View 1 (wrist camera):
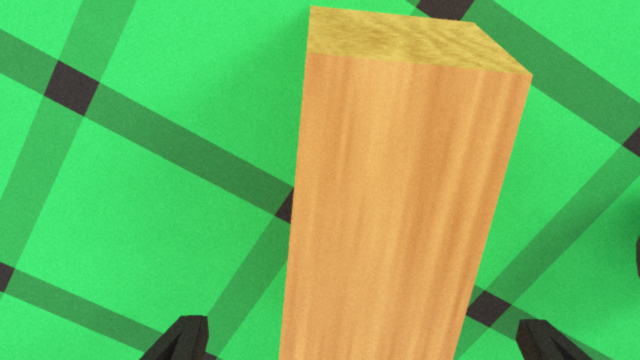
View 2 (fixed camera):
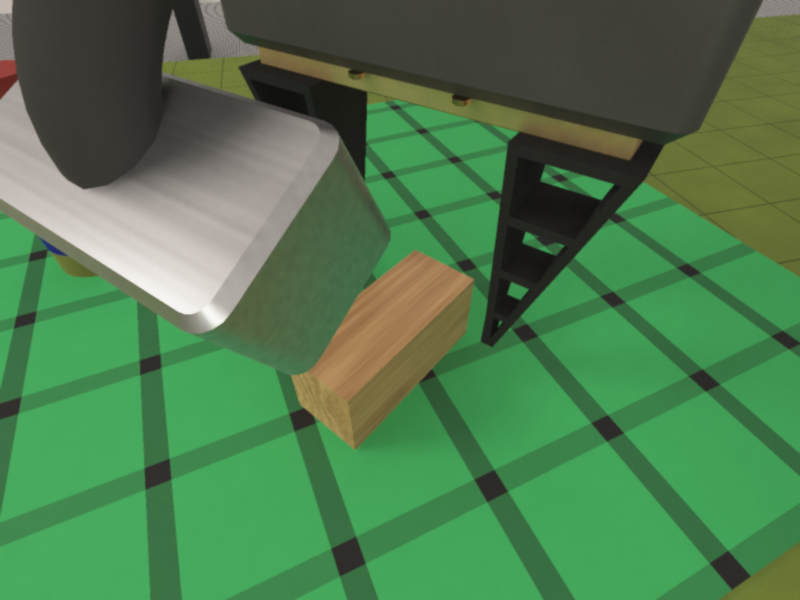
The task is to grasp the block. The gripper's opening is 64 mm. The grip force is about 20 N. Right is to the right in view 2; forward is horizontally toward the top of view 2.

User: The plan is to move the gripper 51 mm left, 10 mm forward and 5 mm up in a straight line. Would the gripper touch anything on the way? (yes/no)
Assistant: yes
